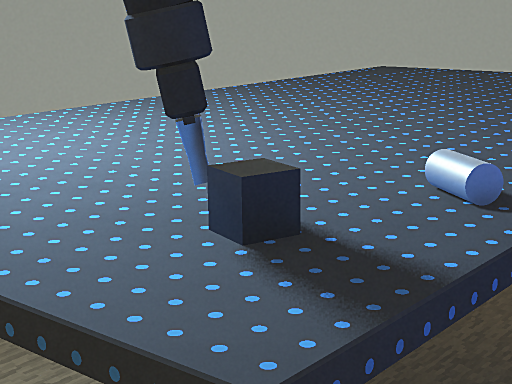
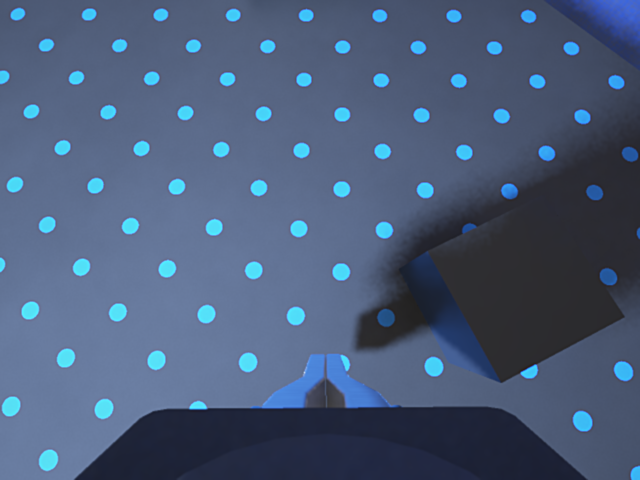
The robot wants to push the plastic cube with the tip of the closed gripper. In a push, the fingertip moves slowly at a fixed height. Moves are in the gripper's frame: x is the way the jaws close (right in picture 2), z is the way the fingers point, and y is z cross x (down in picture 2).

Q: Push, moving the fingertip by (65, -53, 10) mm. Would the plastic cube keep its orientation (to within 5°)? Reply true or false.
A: false
